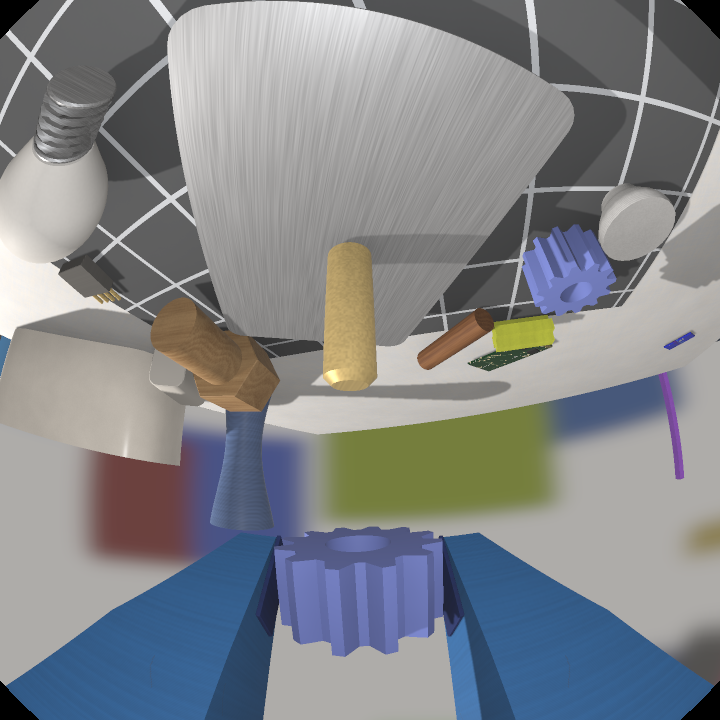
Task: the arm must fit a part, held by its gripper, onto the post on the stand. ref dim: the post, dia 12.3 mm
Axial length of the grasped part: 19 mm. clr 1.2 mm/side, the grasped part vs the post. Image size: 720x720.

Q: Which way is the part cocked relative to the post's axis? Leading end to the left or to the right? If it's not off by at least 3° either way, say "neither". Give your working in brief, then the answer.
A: Leading end at (358, 542)
10 mm back along its center line: (360, 581)
If it were straight, that would be at (359, 582)
The difference has a component of 1.2 px to the right
At about 4.44 px/mm, that's 1.2 / 4.44 = 0.3 mm
Its back end leans asin(0.3 / 10) = 2° that way, so its leading end points to the left
Answer: neither
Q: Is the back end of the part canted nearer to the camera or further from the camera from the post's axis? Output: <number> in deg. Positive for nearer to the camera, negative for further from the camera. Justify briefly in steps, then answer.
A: If it were straight, the part would be seen about 103° from end-on
It's seen about 105° from end-on
Its back end leans 105 - 103 = 2° further from the camera, so its leading end points nearer to the camera
Answer: -2
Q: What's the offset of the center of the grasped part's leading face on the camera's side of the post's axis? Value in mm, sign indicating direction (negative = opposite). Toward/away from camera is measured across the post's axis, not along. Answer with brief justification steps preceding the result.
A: Leading end at (358, 542), post at (350, 385)
Gap along the axis ≈ 35.6 mm
Pushed straight on, it lands at (355, 392)
Its miss has a component of 6.4 px further from the camera
Scale that way ≈ 1.22 px/mm
Offset = 6.4 / 1.22 = 5.2 mm
Answer: -5.2
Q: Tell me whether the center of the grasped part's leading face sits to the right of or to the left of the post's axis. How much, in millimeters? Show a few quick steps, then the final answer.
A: Leading end at (358, 542), post at (350, 385)
Gap along the axis ≈ 35.6 mm
Pushed straight on, it lands at (355, 392)
Its miss has a component of 5.2 px to the right
Scale that way ≈ 4.32 px/mm
Offset = 5.2 / 4.32 = 1.2 mm
Answer: Right, 1.2 mm
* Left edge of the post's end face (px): (331, 386)
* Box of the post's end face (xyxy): [331, 380, 368, 391]
